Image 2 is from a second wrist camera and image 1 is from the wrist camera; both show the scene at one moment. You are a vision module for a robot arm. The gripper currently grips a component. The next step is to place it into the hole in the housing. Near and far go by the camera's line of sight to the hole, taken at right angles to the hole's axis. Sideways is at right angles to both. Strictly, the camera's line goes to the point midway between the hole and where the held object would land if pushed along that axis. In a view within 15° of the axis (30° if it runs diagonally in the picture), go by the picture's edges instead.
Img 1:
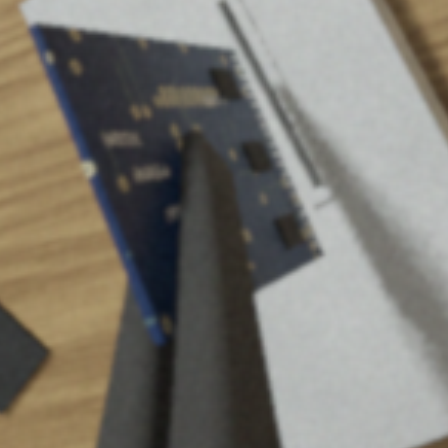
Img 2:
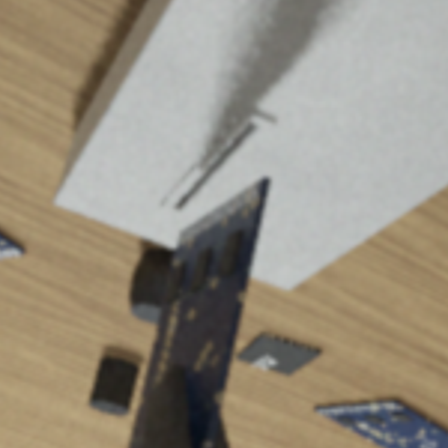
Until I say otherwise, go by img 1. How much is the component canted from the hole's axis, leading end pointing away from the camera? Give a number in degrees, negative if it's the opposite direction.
-2
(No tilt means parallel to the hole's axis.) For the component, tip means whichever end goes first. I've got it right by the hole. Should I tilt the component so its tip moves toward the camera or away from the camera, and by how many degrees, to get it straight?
Tip away from the camera, 2°
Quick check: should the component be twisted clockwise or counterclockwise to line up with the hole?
counterclockwise
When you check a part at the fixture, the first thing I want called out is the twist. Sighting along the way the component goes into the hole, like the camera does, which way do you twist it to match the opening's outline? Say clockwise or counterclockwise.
counterclockwise
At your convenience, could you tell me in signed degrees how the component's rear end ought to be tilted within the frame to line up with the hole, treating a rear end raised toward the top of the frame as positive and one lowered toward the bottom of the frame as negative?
-8°
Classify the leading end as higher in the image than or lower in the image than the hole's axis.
Lower
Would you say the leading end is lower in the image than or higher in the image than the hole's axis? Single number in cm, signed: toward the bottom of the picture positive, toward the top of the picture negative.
1.05
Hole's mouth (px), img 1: [270, 94]
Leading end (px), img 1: [275, 151]
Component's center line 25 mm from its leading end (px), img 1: [226, 159]
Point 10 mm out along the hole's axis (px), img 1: [257, 99]
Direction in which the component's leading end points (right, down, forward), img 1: [0.41, -0.01, 0.91]
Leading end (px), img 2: [221, 207]
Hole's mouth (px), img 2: [211, 171]
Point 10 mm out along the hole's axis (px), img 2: [202, 210]
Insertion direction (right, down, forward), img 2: [0.22, -0.89, 0.39]
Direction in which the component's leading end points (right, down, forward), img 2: [0.23, -0.94, 0.26]
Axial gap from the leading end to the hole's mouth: 1.38 cm
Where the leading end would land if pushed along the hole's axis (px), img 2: [233, 150]
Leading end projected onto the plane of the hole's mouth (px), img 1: [292, 141]
